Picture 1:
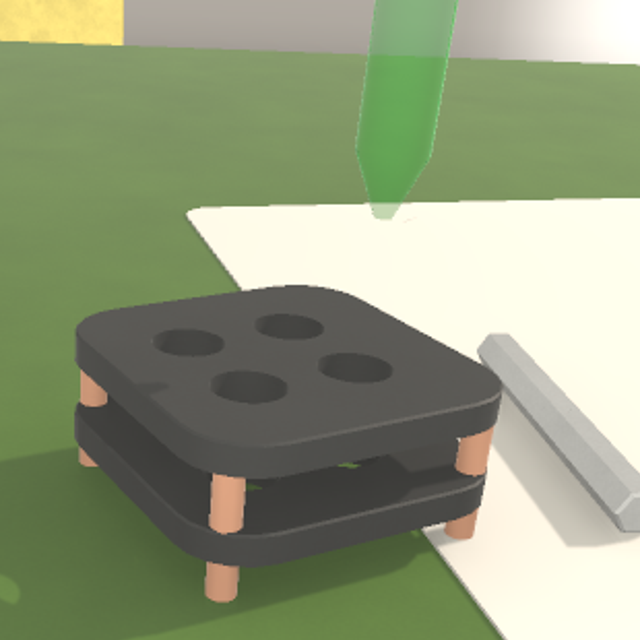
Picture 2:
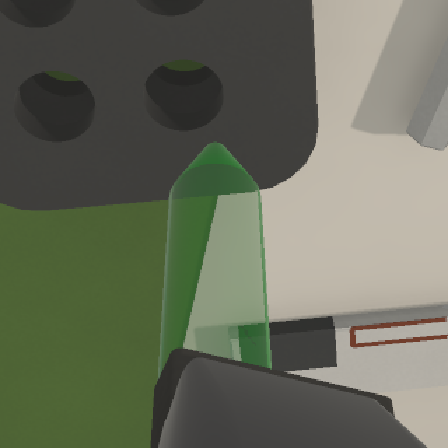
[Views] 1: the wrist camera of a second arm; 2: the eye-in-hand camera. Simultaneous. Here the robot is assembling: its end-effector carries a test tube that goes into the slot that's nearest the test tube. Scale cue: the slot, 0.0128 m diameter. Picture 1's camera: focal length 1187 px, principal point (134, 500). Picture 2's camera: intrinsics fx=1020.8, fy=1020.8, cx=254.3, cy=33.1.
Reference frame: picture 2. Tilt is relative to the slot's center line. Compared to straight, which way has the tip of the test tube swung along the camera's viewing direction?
Toward the camera

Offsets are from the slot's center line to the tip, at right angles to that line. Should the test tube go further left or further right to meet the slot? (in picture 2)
left

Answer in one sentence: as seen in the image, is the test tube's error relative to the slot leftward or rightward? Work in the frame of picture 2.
Its error is rightward.

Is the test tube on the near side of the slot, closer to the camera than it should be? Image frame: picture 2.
Yes
